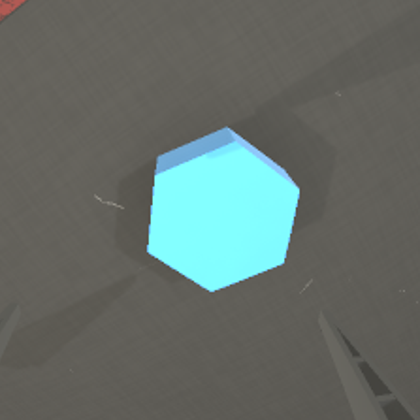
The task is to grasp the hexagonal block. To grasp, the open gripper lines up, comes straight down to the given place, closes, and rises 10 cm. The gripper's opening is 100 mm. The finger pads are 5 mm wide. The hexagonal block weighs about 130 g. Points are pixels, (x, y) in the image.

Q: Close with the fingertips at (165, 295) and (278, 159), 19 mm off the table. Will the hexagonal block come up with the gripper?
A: Yes.
